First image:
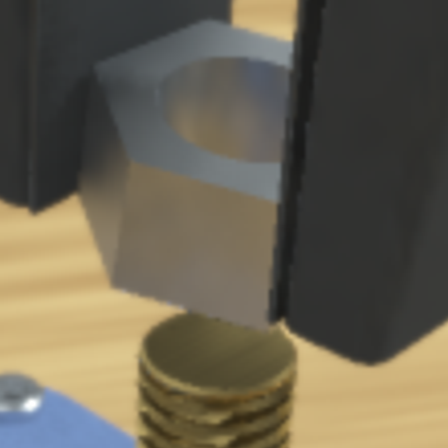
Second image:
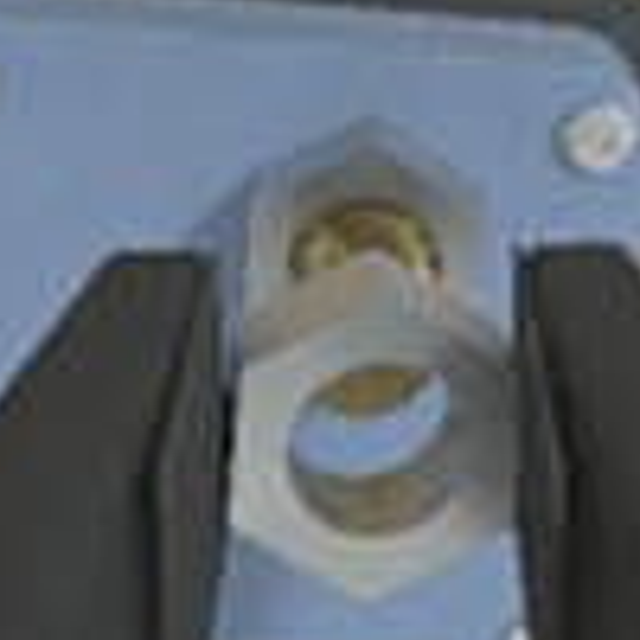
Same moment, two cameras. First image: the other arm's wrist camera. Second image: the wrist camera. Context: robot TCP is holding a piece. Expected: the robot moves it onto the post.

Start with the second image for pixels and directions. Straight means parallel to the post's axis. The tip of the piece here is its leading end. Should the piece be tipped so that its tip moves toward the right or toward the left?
Its tip should move toward the right.
